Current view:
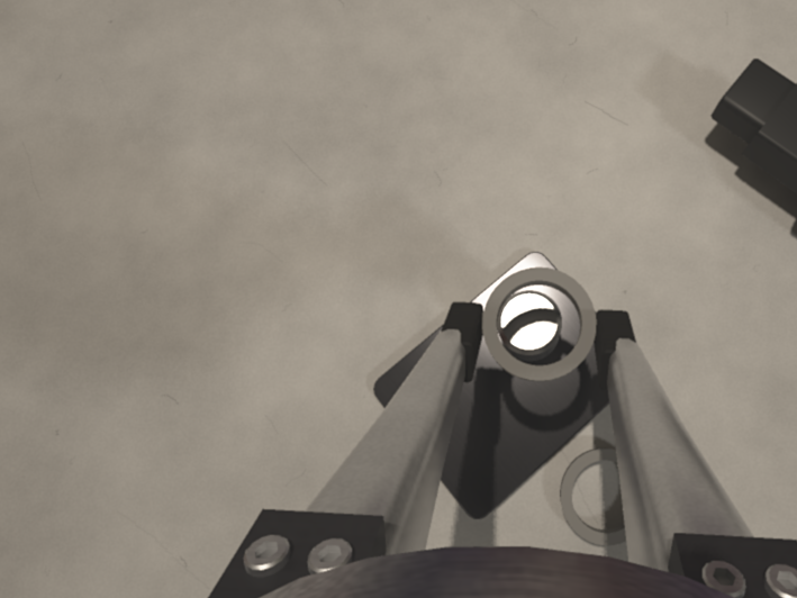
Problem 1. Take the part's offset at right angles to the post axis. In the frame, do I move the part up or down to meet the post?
up
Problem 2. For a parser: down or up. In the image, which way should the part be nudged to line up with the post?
up
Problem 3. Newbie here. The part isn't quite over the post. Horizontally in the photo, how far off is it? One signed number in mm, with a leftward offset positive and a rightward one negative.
-3.2 mm
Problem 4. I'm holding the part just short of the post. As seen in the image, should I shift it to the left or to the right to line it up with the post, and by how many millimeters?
To the left, 3.2 mm
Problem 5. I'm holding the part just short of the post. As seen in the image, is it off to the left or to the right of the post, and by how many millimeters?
To the right, 3.2 mm
